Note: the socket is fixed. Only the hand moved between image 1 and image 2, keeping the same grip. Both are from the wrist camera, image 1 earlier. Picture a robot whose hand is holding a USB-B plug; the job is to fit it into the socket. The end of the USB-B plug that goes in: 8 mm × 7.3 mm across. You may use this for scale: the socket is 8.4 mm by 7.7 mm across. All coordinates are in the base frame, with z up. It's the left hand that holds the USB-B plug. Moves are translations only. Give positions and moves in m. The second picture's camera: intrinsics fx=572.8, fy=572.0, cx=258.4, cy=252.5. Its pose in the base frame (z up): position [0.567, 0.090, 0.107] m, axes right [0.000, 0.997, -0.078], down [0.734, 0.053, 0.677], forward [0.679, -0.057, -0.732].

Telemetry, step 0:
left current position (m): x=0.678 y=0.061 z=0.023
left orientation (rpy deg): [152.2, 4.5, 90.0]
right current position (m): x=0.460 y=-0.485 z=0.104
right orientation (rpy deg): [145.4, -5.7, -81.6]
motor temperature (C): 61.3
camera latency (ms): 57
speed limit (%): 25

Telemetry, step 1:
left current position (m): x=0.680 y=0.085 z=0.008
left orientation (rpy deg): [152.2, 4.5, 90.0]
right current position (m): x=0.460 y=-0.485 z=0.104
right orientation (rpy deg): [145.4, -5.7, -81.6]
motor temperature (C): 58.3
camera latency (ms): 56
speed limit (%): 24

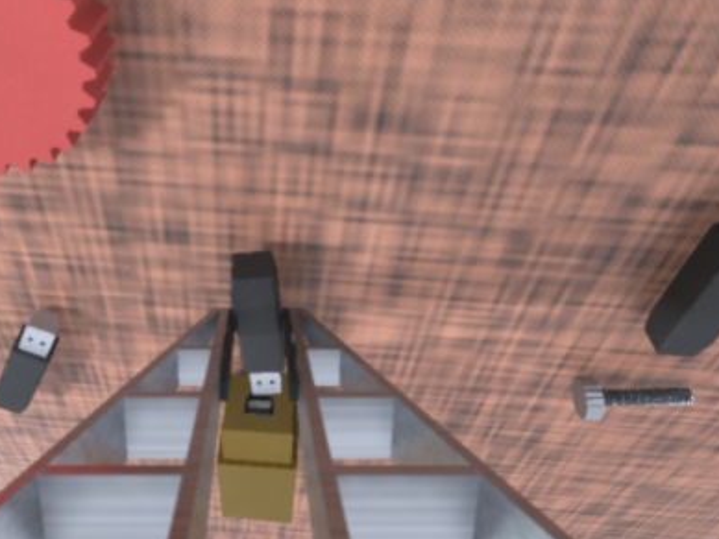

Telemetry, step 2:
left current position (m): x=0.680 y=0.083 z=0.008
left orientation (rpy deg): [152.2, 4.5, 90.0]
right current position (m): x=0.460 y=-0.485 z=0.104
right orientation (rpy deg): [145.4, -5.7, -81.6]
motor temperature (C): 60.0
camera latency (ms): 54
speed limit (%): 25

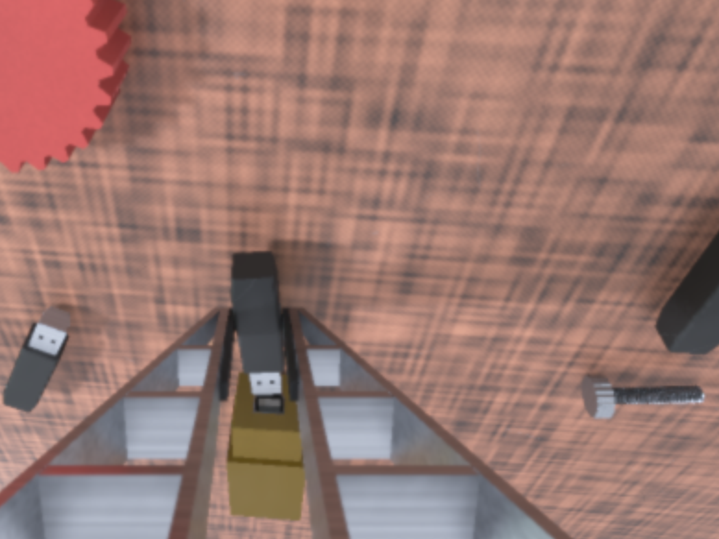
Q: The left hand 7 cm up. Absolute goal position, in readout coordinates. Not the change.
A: x=0.680 y=0.083 z=0.078
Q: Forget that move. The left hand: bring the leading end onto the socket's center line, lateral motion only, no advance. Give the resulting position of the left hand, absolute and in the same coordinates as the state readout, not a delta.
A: x=0.680 y=0.084 z=0.009
